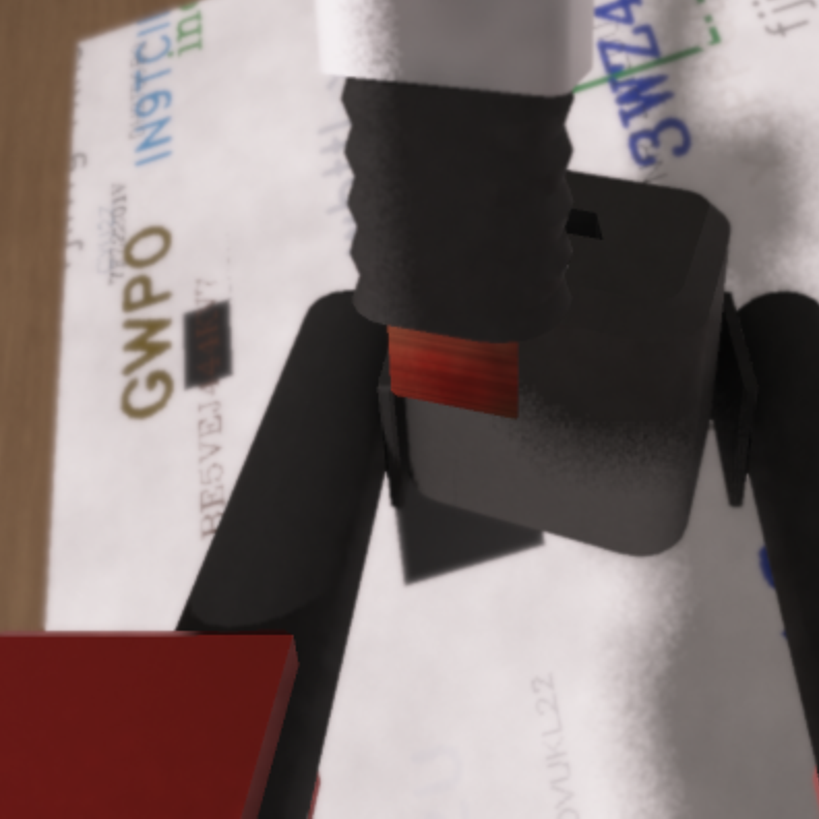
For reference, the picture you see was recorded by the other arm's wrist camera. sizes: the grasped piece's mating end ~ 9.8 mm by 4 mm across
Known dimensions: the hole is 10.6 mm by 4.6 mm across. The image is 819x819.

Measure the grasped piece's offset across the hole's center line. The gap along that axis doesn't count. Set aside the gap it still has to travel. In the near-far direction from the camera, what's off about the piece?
It's too near the camera.

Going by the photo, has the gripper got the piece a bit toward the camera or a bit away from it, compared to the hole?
A bit toward the camera, 24.4 mm.

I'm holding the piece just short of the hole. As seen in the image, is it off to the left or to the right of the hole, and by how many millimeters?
To the left, 7.9 mm

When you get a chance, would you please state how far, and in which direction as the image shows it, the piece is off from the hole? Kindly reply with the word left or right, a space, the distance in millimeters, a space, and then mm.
left 7.9 mm

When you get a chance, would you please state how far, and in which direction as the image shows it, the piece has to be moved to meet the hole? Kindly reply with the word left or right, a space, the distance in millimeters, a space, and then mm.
right 7.9 mm

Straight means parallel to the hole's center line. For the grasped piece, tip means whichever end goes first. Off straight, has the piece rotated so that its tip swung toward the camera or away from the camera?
Toward the camera

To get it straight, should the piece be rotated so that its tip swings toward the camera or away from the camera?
Away from the camera

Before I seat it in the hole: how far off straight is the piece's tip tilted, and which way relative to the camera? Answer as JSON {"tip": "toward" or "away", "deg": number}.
{"tip": "toward", "deg": 6}
